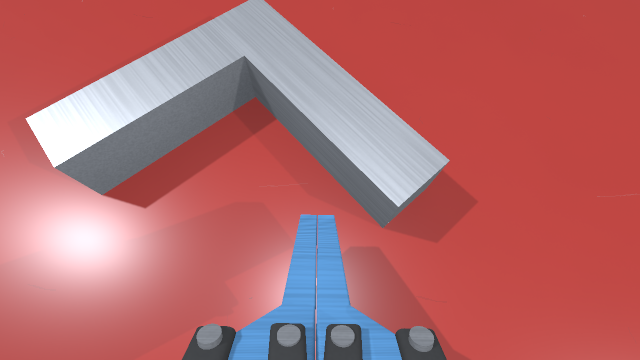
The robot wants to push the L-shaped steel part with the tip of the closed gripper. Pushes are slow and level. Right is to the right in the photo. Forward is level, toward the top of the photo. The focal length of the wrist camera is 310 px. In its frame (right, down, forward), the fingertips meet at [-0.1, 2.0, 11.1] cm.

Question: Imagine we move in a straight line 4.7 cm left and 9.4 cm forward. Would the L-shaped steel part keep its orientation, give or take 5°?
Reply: Yes

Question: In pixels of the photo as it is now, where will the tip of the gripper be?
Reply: [219, 41]

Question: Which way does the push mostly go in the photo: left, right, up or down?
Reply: up
